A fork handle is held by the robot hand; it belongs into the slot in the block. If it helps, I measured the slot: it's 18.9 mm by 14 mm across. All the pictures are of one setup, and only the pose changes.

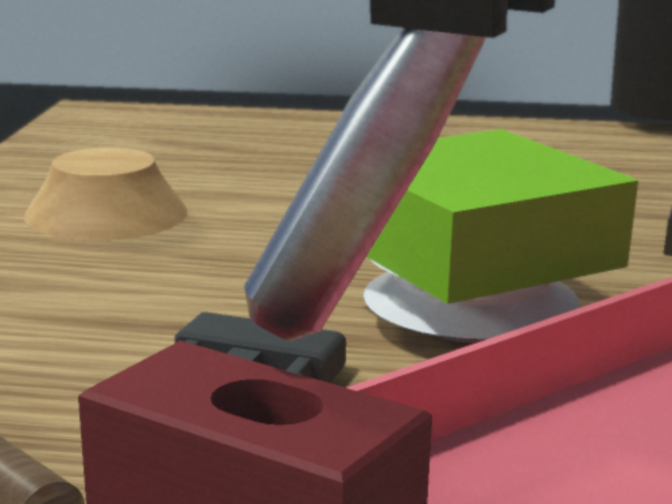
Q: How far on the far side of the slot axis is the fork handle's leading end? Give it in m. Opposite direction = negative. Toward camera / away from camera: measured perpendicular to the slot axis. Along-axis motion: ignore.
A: 0.0148

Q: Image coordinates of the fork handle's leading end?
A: (272, 325)

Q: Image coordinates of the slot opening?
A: (266, 401)

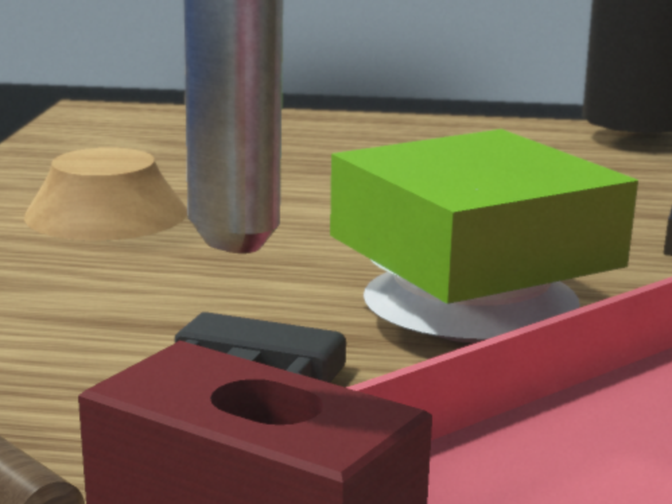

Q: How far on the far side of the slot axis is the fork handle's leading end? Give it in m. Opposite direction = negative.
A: 0.0008

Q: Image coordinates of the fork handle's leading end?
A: (233, 244)

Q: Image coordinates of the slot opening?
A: (266, 401)

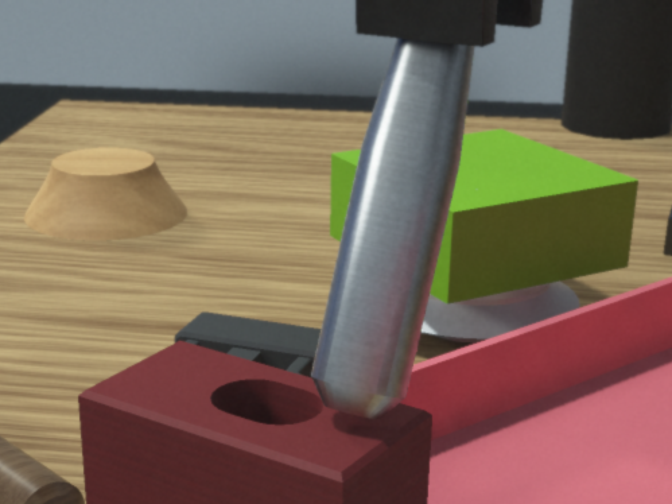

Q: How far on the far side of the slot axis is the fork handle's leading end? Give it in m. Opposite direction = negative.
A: -0.0087

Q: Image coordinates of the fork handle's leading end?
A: (352, 411)

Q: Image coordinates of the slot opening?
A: (266, 401)

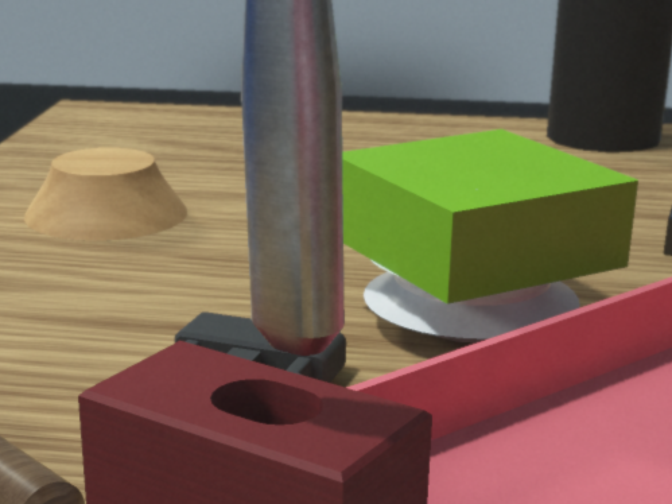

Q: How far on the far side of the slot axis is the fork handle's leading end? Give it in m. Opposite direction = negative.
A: -0.0033

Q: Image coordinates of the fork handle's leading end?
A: (298, 345)

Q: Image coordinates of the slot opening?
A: (266, 401)

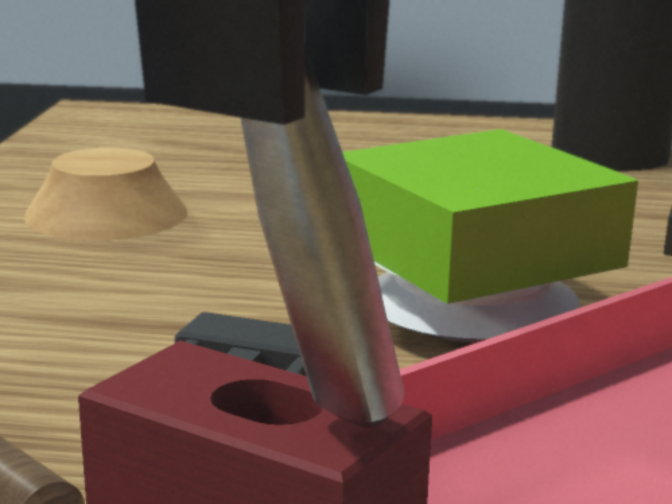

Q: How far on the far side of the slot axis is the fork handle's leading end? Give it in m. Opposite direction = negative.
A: -0.0086

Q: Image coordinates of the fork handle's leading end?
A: (362, 410)

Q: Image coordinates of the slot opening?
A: (266, 401)

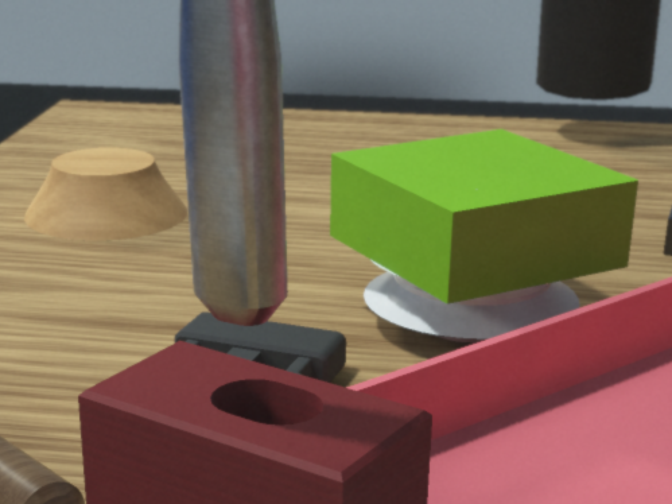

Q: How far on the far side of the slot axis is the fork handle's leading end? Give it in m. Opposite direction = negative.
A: -0.0025

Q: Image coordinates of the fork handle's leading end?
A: (241, 315)

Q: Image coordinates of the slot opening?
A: (266, 401)

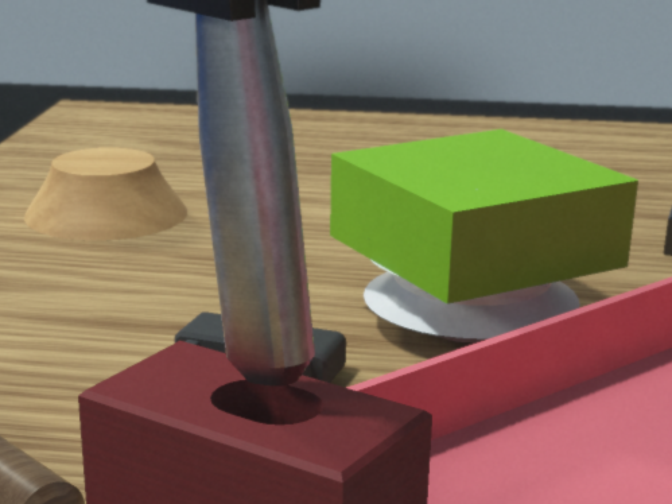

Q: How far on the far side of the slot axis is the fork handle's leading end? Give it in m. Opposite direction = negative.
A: 0.0020

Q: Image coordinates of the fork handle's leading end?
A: (273, 378)

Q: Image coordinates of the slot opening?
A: (266, 401)

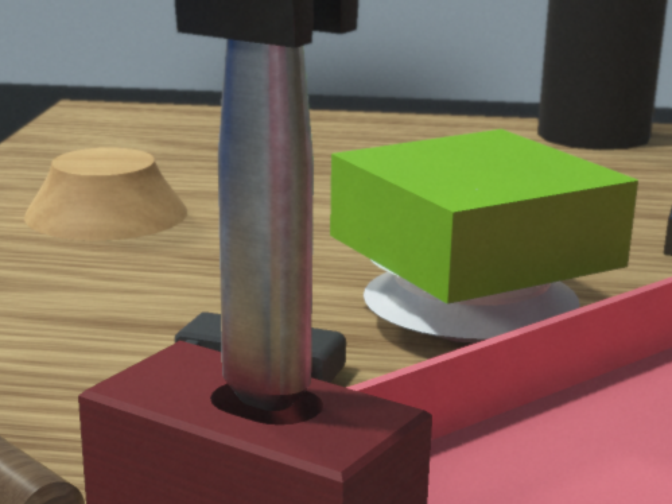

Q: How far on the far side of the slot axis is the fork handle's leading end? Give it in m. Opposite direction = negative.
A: 0.0000

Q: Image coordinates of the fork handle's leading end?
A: (266, 400)

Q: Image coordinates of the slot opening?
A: (266, 401)
